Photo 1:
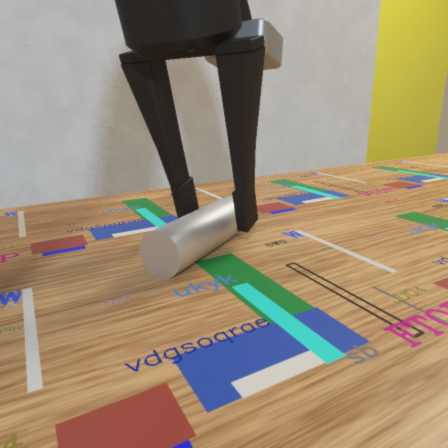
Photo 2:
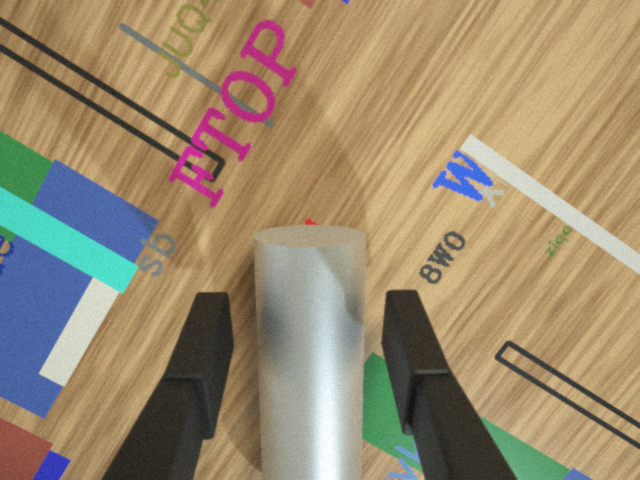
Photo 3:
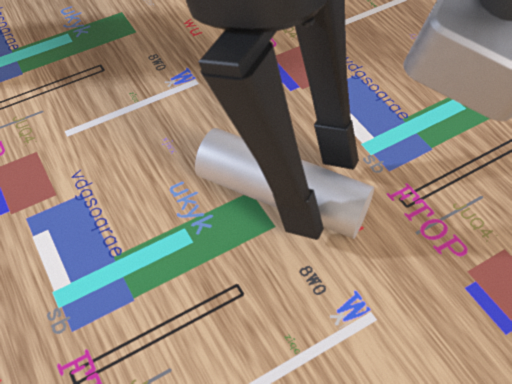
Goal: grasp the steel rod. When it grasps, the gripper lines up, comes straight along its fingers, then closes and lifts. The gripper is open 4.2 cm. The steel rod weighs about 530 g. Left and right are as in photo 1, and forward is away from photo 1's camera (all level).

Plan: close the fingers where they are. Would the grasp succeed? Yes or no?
Yes
